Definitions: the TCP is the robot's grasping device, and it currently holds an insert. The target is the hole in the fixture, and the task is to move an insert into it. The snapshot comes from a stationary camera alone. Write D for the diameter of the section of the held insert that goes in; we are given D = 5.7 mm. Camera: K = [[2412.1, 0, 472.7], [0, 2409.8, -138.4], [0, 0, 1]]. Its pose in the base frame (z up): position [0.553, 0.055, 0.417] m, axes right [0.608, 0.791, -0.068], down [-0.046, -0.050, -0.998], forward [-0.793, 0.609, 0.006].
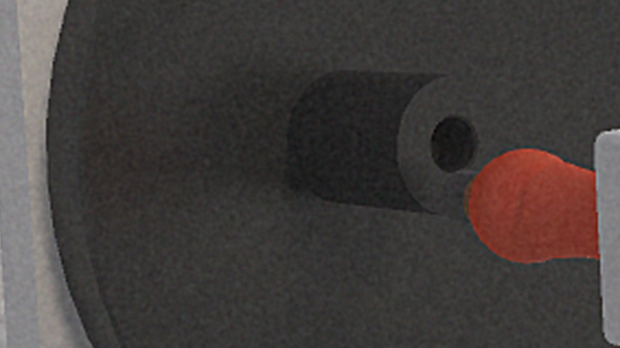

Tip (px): [460, 196]
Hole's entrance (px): [454, 145]
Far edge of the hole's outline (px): [476, 147]
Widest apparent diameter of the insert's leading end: 54 px
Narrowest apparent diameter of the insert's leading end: 42 px
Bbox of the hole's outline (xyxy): [431, 117, 476, 173]
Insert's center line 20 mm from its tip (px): [583, 213]
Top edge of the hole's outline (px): [456, 117]
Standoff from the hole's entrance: 5 mm
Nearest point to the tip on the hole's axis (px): [482, 147]
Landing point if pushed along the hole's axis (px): [432, 193]
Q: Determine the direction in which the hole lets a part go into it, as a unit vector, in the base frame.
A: [-1.00, 0.00, 0.00]
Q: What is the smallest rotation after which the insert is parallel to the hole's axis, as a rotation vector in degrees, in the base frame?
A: [0, -1, -1]
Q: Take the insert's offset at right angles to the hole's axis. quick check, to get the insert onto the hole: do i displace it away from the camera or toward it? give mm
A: away from the camera, 2 mm
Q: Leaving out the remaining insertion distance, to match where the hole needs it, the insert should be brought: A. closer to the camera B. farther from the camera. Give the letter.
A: B
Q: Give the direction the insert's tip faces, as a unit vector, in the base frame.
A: [-1.00, -0.01, 0.03]
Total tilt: 1.6°
